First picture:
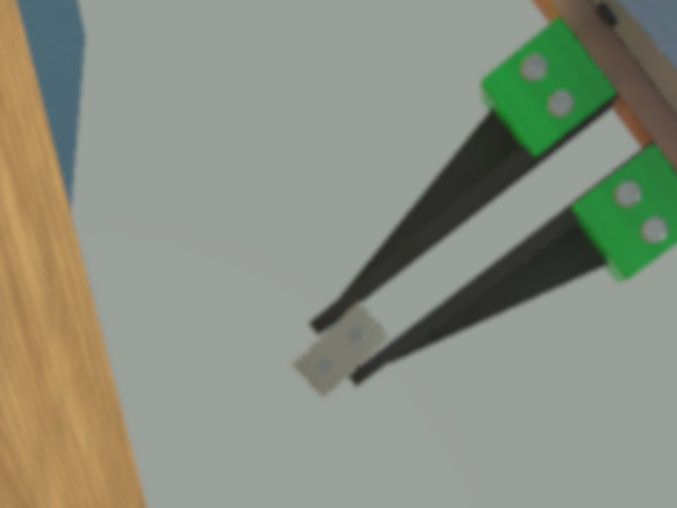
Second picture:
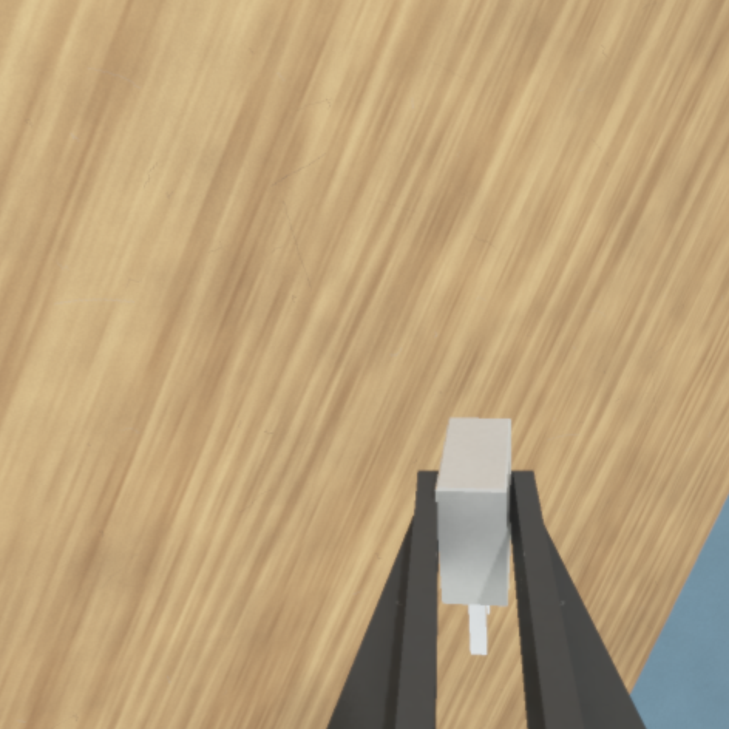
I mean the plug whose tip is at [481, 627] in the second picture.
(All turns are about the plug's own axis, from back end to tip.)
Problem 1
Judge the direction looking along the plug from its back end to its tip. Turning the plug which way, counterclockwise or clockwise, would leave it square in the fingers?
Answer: Counterclockwise

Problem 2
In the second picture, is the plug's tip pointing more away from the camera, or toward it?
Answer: Away

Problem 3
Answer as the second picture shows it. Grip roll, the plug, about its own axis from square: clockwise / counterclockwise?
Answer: Clockwise

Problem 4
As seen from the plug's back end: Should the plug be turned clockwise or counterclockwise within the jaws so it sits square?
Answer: Counterclockwise
